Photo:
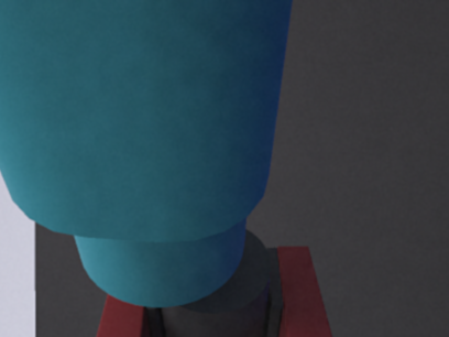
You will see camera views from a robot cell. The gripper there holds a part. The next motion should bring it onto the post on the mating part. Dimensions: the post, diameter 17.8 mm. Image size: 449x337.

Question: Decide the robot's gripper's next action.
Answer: Shift the part 7 mm to the right and 2 mm nearer to the camera. Then push it straight on.
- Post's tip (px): (212, 264)
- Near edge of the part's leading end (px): (166, 308)
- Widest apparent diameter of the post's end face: 116 px
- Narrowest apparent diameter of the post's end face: 92 px
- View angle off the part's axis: 41 degrees
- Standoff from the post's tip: 5 mm
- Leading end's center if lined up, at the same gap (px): (212, 244)
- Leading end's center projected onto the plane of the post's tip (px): (165, 260)
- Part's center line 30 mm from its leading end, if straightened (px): (132, 42)
